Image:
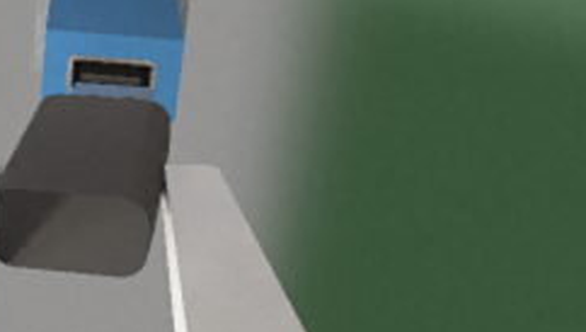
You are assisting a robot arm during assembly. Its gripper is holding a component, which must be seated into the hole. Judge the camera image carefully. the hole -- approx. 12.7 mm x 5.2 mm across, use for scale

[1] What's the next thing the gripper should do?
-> Tilt the component's back end 8 deg to the right and 6 deg away from the viewer, pivoting on its tip. Twist it 4 deg clockwise, as seen from its back end. Move the component 0.6 mm away from the viewer. Then guide it straight in.

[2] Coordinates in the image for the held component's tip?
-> (114, 98)

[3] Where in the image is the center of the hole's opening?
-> (111, 76)

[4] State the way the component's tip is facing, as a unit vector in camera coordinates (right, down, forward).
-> [0.15, -0.32, 0.94]

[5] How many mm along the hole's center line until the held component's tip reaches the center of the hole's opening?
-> 9.1 mm

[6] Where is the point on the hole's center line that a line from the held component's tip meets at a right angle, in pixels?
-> (111, 102)

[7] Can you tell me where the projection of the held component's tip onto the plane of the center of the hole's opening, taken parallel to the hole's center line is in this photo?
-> (113, 73)

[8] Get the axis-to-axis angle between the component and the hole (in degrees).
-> 9
